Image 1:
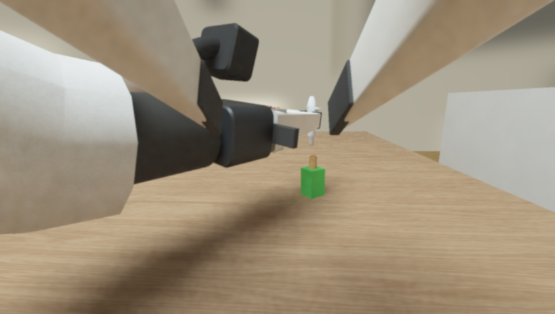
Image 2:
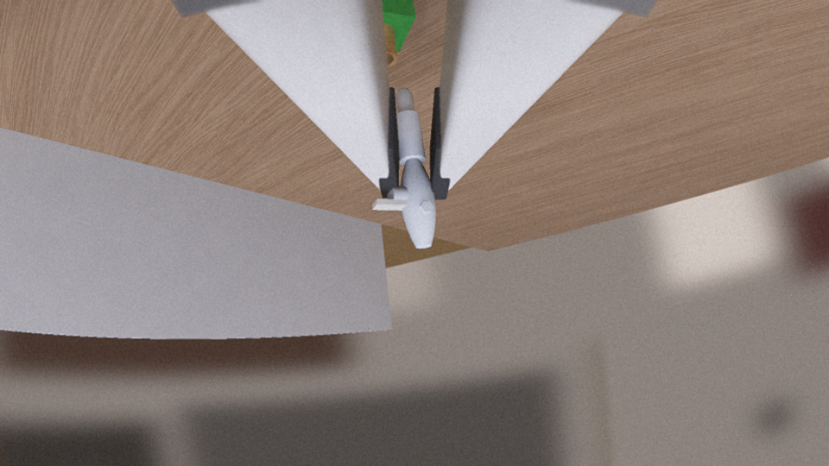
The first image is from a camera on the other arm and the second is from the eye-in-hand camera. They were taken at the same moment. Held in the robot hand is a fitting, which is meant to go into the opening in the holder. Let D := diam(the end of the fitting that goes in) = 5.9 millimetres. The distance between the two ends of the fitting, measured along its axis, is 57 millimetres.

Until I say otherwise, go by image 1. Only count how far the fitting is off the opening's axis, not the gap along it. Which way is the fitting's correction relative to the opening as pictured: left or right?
Right
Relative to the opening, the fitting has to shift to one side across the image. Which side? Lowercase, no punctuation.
right
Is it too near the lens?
No
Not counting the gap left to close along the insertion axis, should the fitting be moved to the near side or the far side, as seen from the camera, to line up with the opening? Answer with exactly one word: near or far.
near
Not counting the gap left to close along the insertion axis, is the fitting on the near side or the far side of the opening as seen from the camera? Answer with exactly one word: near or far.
far
